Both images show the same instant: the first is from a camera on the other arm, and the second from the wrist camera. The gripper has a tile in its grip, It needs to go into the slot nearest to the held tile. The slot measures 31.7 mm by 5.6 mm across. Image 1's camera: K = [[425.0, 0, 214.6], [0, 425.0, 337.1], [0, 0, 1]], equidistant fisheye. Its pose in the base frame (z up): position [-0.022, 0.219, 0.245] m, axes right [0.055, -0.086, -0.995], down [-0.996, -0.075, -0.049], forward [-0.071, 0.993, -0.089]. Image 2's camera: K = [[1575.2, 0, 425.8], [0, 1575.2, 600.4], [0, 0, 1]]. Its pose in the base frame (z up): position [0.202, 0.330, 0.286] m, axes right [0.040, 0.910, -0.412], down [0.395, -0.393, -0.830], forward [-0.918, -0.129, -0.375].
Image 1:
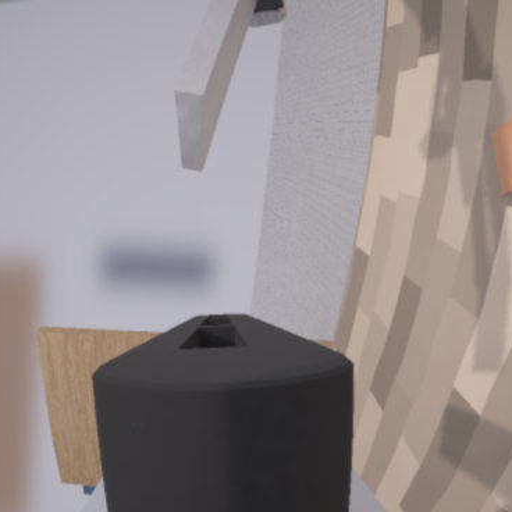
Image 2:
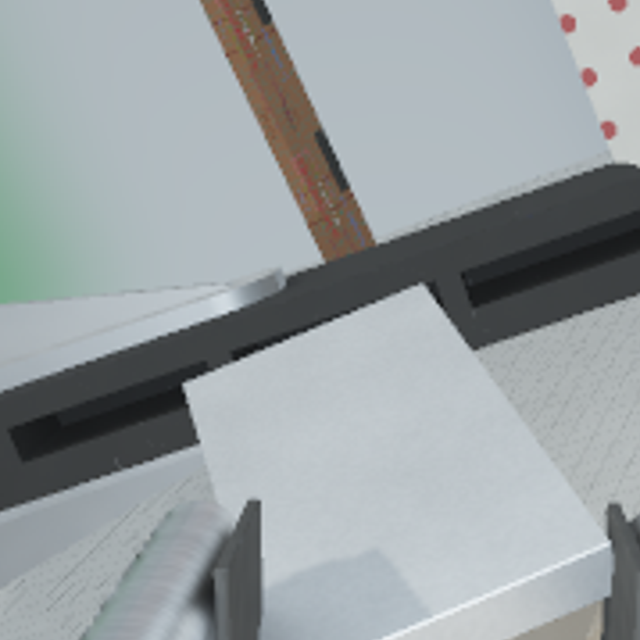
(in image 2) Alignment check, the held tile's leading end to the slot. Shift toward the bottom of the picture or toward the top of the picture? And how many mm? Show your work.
Tip at (310, 351), slot at (338, 334)
Gap along the axis ≈ 38.7 mm
Pushed straight in, it lands at (329, 309)
Its miss has a component of 25.5 px toward the top of the picture
Scale that way ≈ 6.91 px/mm
Offset = 25.5 / 6.91 = 3.7 mm
So: down, 3.7 mm
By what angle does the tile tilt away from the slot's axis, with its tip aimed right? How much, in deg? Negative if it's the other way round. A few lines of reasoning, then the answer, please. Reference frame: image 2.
Tip at (310, 351)
50 mm back along its center line: (404, 543)
If it were straight, that would be at (271, 438)
The difference has a component of 129.9 px right
At about 10.7 px/mm, that's 129.9 / 10.7 = 12.1 mm
Its rear end leans asin(12.1 / 50) = 14° that way, so its tip points left
So: -14
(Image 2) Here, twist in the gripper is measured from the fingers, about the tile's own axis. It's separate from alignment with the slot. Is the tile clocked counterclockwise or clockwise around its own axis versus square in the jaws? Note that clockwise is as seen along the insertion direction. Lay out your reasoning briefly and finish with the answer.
Across its tip, its midline runs from (191, 401) to (428, 301)
Square in the fingers, that would run from (181, 363) to (435, 340)
So it's rolled about 19° counterclockwise
So: counterclockwise
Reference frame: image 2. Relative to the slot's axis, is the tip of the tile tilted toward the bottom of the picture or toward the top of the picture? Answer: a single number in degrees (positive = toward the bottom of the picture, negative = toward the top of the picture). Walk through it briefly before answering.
Tip at (310, 351)
50 mm back along its center line: (404, 543)
If it were straight, that would be at (271, 438)
The difference has a component of 112.0 px toward the bottom of the picture
At about 10.41 px/mm, that's 112.0 / 10.41 = 10.8 mm
Its rear end leans asin(10.8 / 50) = 12° that way, so its tip points toward the top of the picture
So: -12
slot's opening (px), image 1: (217, 321)
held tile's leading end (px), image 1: (190, 137)
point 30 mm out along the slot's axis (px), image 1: (210, 175)
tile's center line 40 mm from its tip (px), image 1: (233, 15)
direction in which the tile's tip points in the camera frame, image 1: [-0.24, 0.97, -0.08]
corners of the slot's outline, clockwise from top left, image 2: (229, 351), (435, 280), (447, 317), (243, 387)
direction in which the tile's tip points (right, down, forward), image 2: [-0.24, -0.50, 0.83]
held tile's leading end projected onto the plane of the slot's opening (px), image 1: (197, 322)
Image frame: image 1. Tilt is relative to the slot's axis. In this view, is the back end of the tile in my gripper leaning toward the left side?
No
